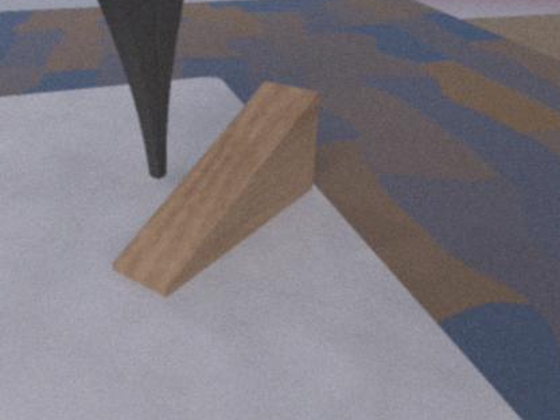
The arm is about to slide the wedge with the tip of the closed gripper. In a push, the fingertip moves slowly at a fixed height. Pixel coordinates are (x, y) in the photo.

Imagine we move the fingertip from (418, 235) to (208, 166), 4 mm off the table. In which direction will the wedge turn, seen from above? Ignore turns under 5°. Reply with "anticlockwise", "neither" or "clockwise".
anticlockwise
